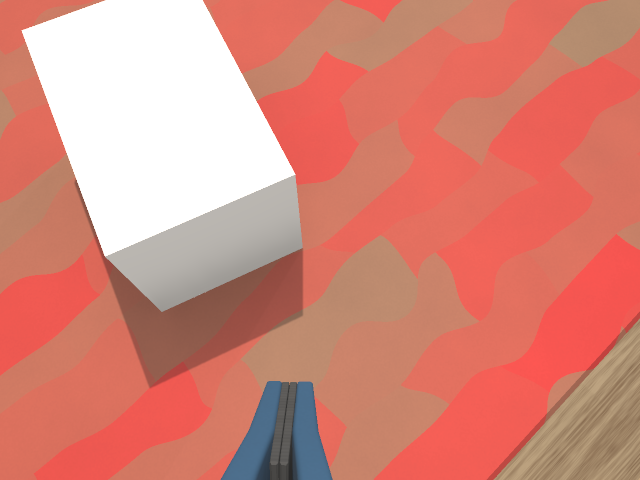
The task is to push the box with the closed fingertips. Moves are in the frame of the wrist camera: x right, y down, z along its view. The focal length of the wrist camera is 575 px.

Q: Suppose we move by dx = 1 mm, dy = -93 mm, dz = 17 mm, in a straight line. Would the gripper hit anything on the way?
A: Yes.

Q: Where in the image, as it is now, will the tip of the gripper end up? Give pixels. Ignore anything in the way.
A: (295, 88)

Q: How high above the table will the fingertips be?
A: 63 mm

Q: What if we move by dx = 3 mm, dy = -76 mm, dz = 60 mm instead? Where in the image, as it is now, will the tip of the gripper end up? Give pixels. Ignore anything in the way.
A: (305, 164)

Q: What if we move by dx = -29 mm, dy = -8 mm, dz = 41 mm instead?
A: (212, 352)

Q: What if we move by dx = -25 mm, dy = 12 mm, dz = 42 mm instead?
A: (223, 409)

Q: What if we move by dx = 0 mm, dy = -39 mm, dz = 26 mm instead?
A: (294, 264)

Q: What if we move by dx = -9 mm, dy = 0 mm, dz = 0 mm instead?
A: (256, 410)

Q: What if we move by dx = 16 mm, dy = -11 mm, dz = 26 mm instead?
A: (344, 352)

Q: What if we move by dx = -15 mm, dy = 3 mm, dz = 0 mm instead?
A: (234, 421)
